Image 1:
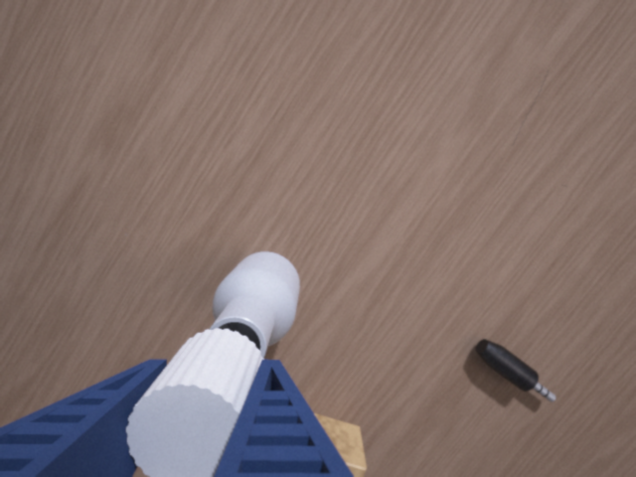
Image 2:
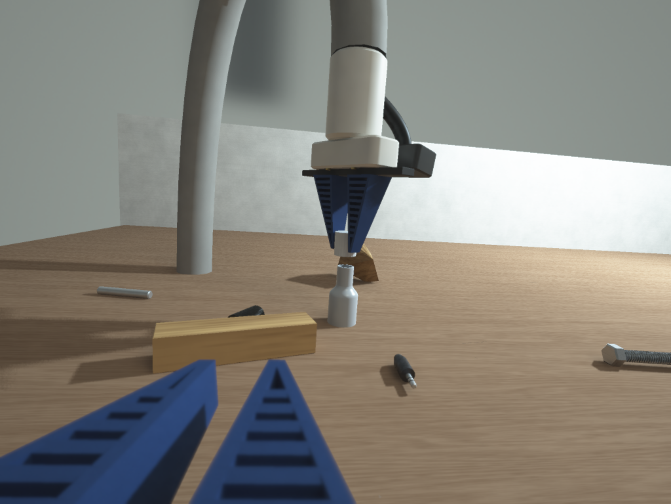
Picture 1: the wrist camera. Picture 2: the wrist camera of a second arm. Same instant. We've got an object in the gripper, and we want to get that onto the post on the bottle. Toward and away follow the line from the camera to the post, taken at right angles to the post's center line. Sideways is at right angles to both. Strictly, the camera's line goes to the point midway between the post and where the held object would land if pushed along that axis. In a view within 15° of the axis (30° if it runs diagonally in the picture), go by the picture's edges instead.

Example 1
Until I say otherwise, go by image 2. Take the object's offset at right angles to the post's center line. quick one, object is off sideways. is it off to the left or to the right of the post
to the left
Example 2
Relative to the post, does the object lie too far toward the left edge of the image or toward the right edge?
It lies too far toward the left edge.
